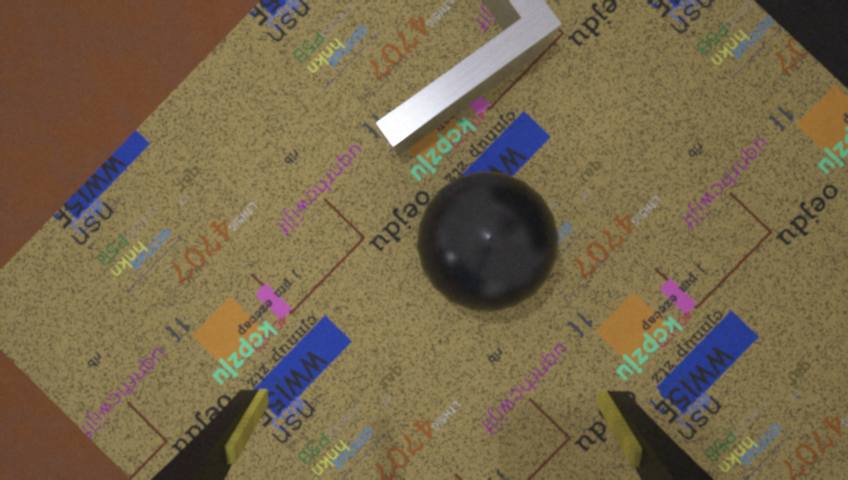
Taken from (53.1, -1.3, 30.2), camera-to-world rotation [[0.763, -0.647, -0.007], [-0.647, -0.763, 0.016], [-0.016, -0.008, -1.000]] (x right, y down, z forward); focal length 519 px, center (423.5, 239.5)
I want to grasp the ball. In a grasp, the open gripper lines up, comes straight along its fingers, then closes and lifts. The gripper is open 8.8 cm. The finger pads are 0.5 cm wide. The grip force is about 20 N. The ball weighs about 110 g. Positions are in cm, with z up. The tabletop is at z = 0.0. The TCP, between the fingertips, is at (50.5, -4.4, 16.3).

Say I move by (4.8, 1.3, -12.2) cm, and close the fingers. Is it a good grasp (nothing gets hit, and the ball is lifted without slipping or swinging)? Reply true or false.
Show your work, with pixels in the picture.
Open fingertips: (400, 244) and (576, 244)
Their height above the table: 4.1 cm
Way in: clear.
The fingers overlap it by 3.0 cm from their tips.
Width at the pads: 6.9 cm
Once gripped, the pads press on it about 10° from head-on.
Weight: about 110 g
Center of mass: (486, 241)
The pads can hold that.
Answer: true

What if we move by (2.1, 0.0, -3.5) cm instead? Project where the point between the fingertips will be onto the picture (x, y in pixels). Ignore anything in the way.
(480, 325)

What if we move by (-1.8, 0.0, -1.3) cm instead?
(384, 424)

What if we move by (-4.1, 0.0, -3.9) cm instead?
(340, 439)

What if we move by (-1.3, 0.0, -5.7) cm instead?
(405, 374)
